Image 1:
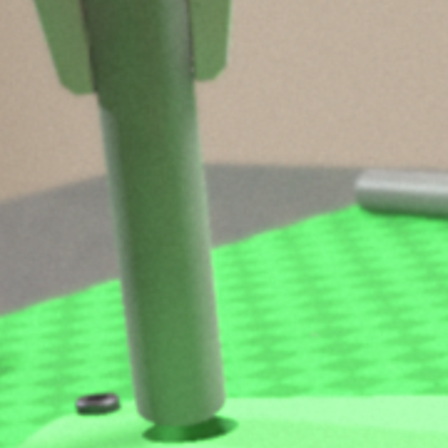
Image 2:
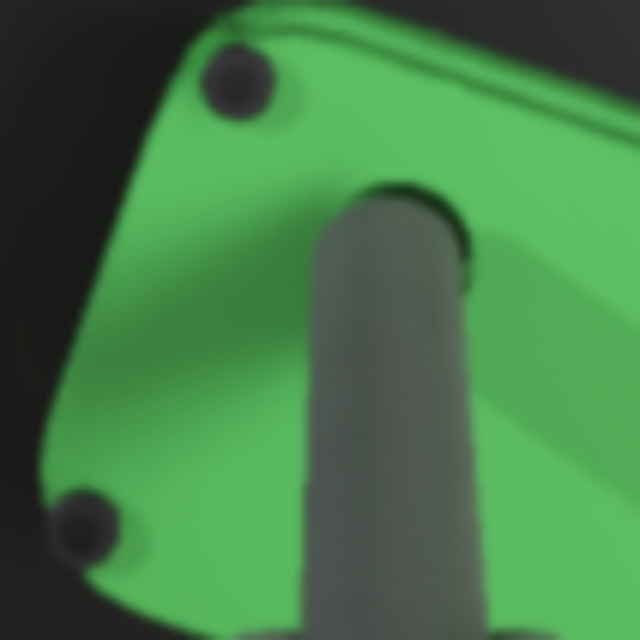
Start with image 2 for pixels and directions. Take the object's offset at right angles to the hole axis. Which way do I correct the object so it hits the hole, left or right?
right
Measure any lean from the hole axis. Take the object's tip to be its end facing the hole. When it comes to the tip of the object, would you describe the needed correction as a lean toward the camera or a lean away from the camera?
Away
